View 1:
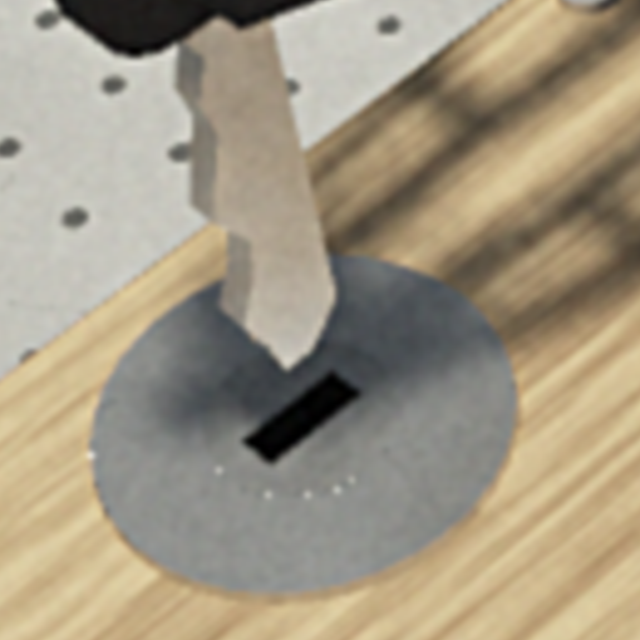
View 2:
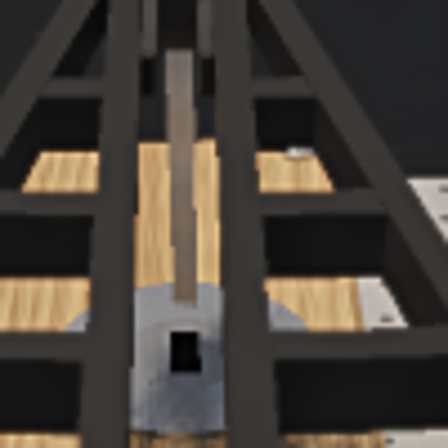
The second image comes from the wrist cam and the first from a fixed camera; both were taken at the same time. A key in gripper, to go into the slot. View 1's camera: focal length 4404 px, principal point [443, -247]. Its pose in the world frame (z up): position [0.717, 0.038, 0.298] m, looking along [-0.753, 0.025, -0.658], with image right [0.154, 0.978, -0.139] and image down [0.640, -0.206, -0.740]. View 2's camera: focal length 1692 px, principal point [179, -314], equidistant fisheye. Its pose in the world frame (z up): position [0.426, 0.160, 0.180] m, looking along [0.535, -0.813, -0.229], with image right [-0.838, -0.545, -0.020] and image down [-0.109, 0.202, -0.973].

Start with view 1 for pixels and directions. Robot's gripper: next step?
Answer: It's lined up and straight, so slide it straight in.
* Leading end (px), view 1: [286, 348]
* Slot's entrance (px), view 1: [302, 418]
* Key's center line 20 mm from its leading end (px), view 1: [237, 149]
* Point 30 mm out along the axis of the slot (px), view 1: [228, 121]
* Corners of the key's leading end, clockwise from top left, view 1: [260, 348], [286, 328], [312, 348], [286, 369]
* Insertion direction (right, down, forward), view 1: [0.14, 0.74, 0.66]
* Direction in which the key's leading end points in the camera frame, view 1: [0.14, 0.74, 0.66]
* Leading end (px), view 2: [185, 303]
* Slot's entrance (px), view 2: [185, 352]
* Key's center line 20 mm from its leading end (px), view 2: [181, 150]
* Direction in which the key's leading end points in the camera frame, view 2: [0.02, 0.97, 0.23]
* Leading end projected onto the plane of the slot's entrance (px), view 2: [187, 353]
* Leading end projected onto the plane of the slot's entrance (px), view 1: [303, 414]
